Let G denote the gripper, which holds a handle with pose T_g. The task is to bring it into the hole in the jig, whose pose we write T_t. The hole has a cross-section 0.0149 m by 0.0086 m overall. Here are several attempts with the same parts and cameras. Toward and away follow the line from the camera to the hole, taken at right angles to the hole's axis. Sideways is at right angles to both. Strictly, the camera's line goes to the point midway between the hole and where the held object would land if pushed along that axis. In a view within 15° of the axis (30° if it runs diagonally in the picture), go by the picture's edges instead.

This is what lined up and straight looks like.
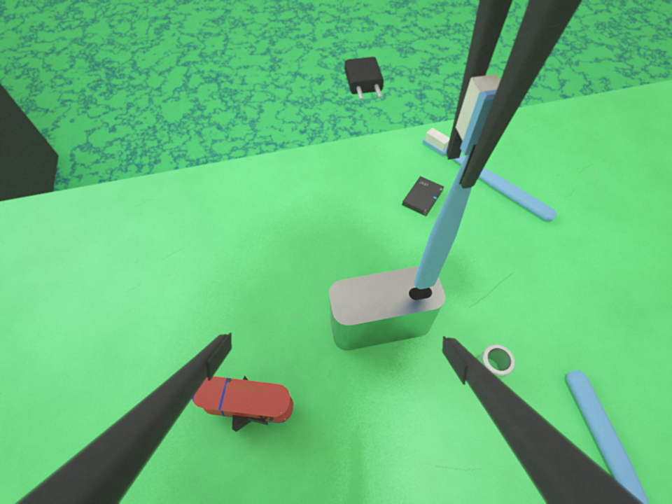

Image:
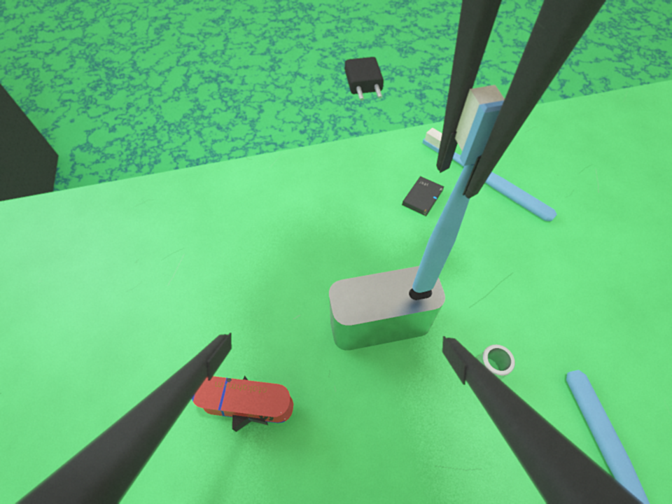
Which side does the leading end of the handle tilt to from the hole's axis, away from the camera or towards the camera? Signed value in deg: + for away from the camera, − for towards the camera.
1
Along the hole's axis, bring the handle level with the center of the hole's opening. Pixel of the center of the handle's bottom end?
[419, 295]

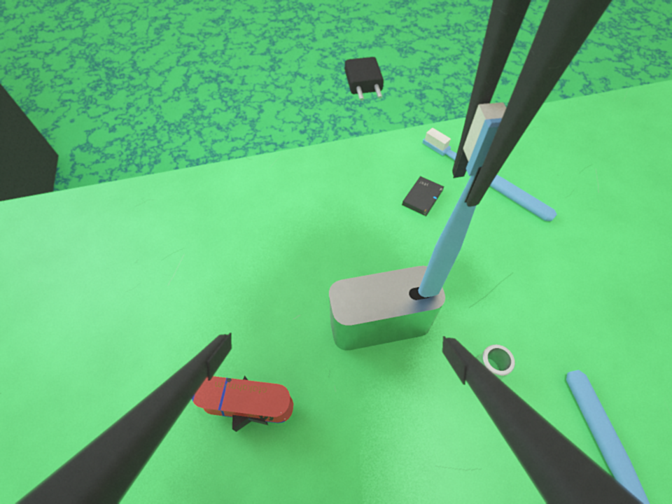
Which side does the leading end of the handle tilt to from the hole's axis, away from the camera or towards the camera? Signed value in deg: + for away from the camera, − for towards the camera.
0
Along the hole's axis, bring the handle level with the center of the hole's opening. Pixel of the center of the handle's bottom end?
[427, 293]

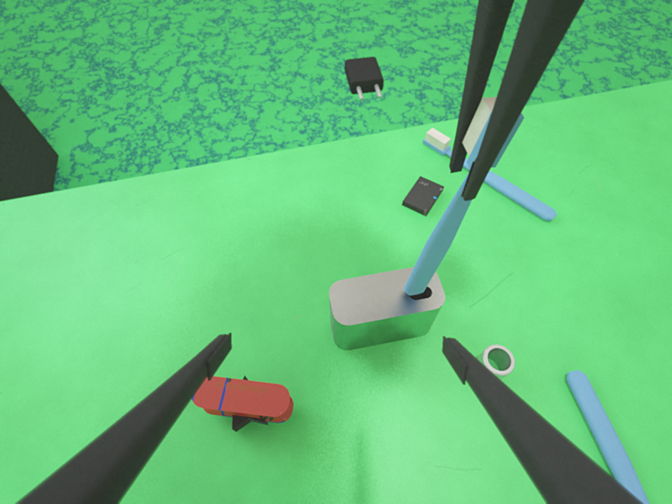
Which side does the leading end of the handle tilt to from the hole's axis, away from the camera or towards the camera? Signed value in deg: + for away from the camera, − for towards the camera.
-3
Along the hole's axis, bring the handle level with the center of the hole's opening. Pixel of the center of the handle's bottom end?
[412, 292]

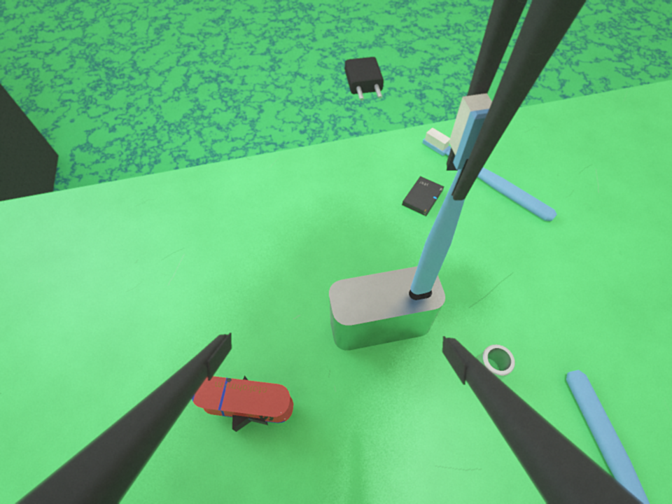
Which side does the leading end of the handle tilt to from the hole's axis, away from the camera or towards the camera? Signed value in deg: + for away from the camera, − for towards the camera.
0
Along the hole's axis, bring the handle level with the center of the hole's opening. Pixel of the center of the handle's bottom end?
[419, 292]

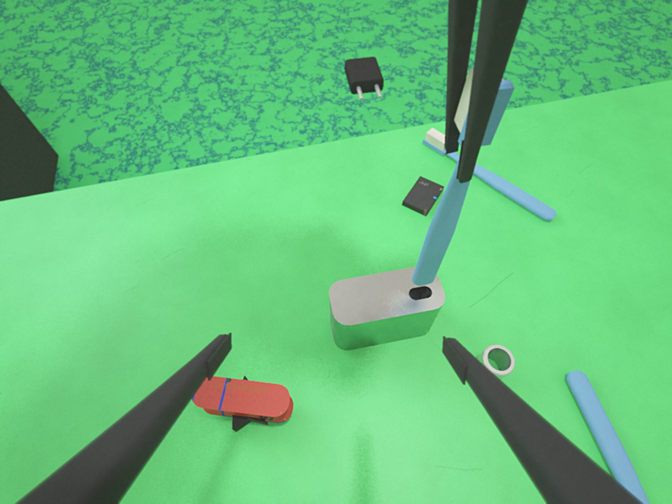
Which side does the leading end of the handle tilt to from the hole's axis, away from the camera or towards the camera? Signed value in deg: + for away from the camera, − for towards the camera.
0
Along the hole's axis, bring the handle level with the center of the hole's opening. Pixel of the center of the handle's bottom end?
[418, 291]

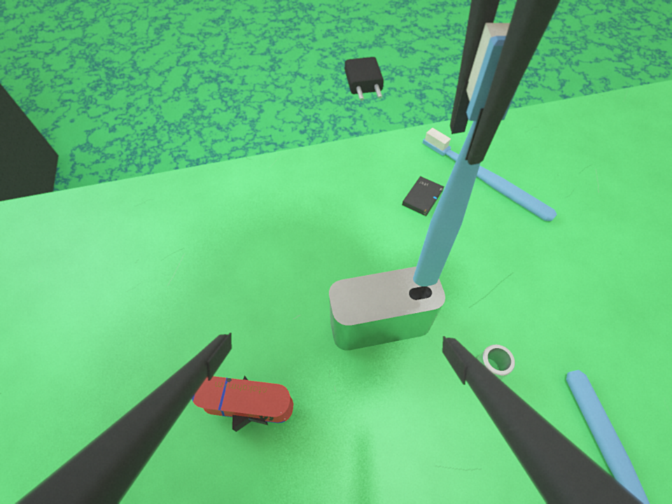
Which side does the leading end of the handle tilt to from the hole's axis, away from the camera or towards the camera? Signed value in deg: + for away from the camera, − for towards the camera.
-1
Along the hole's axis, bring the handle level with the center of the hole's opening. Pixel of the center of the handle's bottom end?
[414, 307]

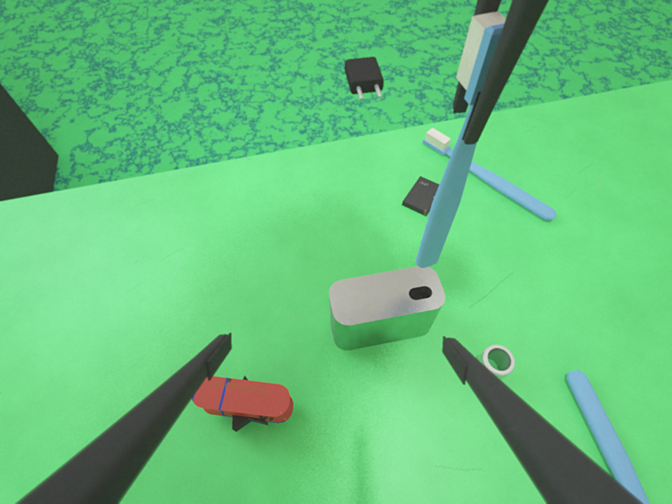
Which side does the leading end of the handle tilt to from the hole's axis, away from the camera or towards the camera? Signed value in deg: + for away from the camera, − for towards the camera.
-1
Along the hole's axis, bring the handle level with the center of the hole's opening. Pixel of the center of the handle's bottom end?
[417, 285]
